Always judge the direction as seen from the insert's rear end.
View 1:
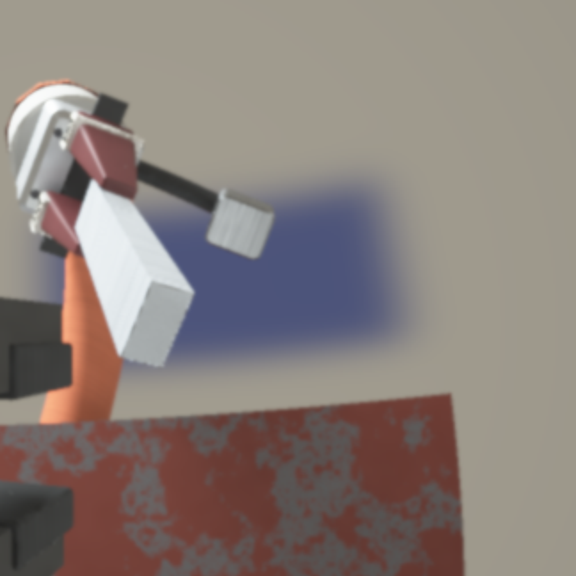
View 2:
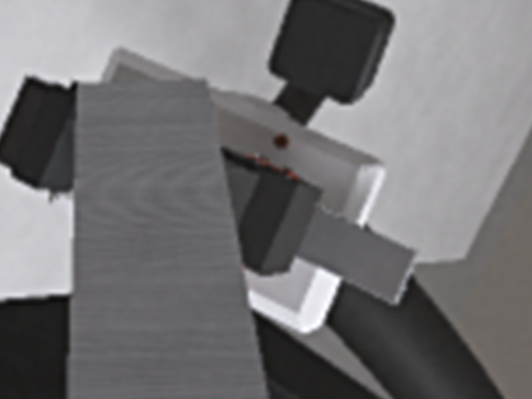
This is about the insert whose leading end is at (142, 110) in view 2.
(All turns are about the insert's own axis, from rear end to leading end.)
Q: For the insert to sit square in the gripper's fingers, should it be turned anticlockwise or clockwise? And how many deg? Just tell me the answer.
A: 2° anticlockwise
